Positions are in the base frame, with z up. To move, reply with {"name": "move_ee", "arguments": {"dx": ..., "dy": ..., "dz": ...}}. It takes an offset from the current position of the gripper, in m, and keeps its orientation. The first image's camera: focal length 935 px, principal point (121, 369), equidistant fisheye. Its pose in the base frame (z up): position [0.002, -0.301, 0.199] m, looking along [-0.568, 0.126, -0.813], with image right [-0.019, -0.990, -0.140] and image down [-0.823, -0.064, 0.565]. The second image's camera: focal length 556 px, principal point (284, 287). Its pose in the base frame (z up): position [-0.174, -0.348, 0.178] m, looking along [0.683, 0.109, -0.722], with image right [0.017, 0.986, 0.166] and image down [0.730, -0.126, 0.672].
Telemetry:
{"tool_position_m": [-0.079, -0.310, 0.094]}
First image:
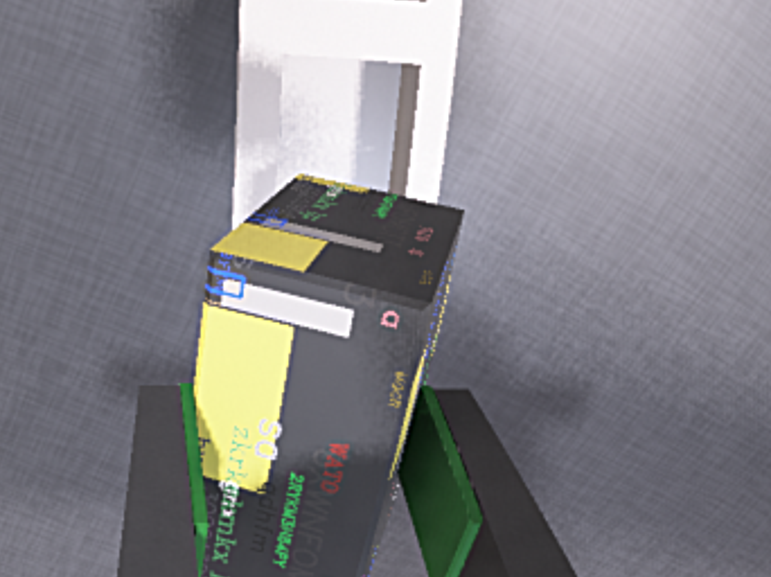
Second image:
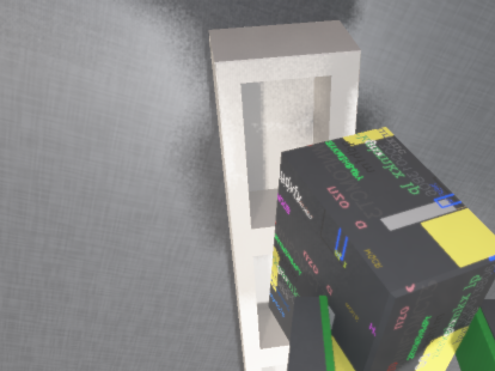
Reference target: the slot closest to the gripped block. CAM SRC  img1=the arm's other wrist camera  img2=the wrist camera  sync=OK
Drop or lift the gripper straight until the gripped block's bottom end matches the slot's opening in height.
{"name": "move_ee", "arguments": {"dx": 0.000, "dy": 0.000, "dz": -0.049}}
